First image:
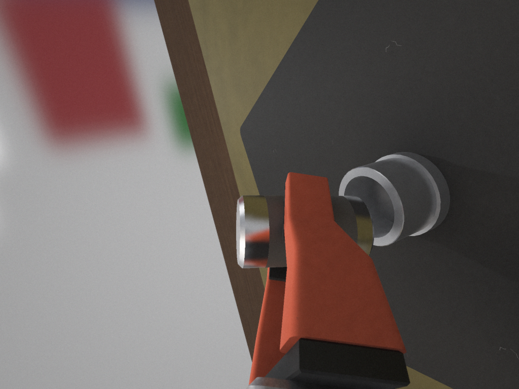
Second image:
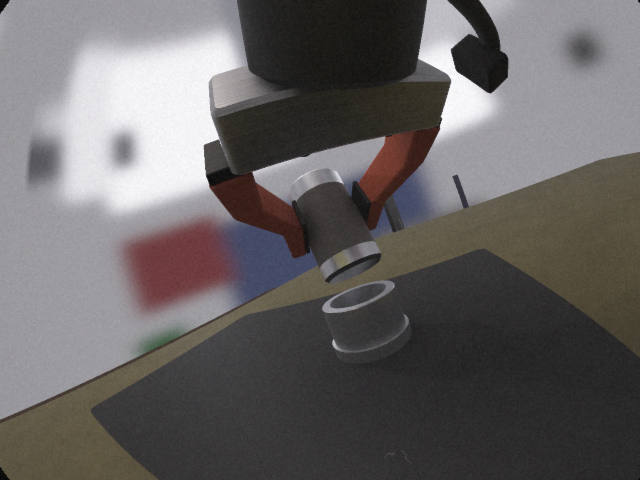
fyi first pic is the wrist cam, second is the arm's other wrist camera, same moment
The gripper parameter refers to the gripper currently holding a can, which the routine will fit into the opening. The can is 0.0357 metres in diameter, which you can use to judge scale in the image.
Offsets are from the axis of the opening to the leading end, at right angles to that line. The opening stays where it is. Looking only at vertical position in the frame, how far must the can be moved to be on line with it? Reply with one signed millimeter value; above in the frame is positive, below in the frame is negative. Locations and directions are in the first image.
+9.5 mm
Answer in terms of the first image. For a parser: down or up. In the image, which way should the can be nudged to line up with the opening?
up
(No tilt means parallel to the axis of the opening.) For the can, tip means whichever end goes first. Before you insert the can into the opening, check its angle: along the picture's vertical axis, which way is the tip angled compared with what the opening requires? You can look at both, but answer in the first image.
Down
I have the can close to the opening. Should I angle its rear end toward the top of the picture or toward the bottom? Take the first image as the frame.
Bottom
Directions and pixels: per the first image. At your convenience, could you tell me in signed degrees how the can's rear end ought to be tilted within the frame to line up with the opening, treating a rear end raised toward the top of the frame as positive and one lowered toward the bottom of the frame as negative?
-18.5°
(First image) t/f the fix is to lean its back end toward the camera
true
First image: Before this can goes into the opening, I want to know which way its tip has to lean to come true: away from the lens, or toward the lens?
Away from the lens
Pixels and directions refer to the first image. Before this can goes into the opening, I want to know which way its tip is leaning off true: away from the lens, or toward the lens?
Toward the lens
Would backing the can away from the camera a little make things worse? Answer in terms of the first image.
No
